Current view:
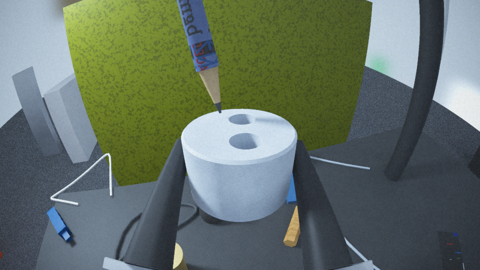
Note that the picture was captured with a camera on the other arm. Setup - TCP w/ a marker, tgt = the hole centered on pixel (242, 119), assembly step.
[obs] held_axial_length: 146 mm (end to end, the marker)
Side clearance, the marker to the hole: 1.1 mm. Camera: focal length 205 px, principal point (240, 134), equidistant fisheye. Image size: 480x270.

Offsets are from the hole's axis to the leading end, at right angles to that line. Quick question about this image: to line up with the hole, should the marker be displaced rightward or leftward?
It should be displaced rightward.
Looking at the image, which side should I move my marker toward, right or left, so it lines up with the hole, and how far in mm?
Right, 11.9 mm
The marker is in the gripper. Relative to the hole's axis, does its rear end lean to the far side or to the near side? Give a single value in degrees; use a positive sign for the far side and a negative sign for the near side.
+4
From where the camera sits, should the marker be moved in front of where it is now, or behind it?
in front
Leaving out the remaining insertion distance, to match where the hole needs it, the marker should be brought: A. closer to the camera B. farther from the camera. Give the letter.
A
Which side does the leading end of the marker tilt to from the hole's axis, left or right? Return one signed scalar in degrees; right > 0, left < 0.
+13
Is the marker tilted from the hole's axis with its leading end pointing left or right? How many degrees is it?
right, 13°
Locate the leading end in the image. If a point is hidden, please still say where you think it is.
(220, 113)
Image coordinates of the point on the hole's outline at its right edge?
(255, 118)
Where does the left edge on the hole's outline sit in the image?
(228, 119)
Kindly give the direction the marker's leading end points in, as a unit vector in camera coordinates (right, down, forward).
[0.23, 0.88, 0.41]
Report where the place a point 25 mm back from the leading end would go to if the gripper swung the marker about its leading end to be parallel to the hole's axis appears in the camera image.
(218, 68)
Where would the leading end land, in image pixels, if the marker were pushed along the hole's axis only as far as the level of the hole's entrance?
(220, 117)
